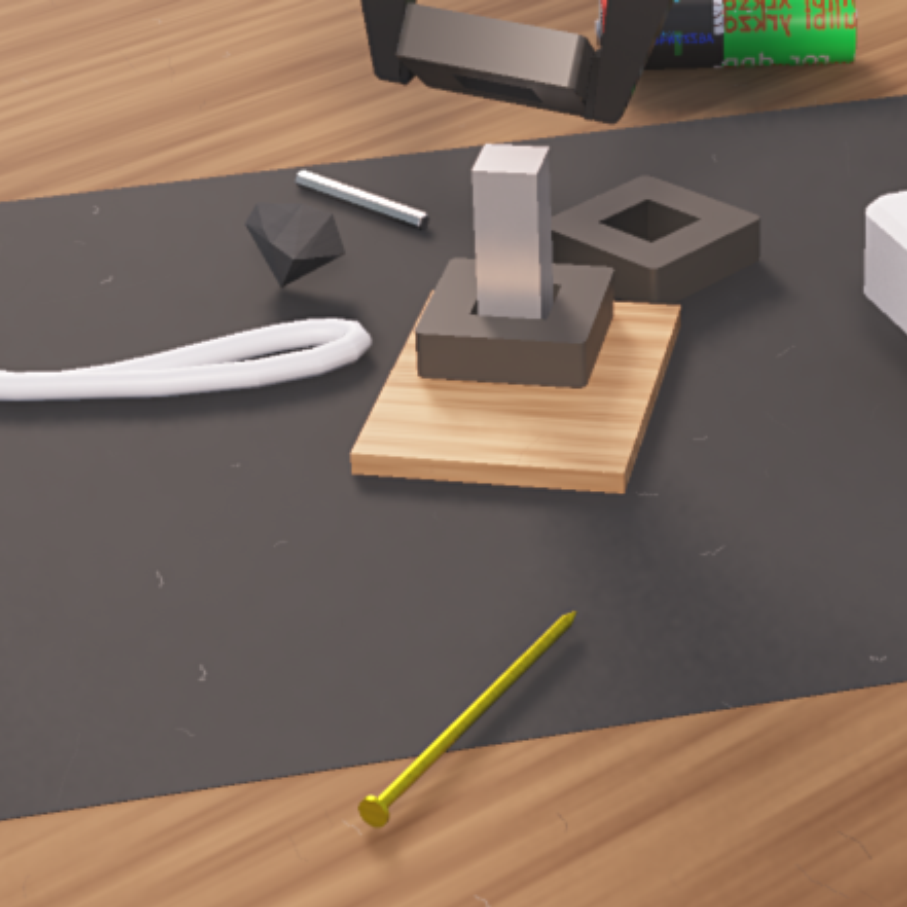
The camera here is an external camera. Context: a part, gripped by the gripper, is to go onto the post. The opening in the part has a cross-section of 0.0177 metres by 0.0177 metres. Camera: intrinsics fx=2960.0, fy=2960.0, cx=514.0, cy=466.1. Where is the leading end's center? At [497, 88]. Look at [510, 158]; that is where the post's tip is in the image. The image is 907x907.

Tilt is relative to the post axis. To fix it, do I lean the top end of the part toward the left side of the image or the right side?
Left side

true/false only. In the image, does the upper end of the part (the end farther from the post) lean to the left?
false

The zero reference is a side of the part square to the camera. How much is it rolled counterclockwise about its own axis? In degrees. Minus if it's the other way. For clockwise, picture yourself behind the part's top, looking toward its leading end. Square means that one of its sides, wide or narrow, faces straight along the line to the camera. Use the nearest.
-11

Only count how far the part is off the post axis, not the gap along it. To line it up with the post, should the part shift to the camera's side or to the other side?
the other side

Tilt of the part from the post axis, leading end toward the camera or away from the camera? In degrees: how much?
31° toward

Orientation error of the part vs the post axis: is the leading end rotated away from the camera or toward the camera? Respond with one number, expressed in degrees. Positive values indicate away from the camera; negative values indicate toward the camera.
-31

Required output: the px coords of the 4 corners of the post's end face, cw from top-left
[485, 144], [548, 147], [536, 173], [471, 170]

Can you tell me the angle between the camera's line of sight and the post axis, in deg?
66

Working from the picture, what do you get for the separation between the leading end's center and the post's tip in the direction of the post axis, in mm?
20.4

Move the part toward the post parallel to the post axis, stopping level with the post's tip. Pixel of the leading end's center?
[501, 176]

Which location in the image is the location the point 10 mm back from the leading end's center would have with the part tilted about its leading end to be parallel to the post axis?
[496, 44]
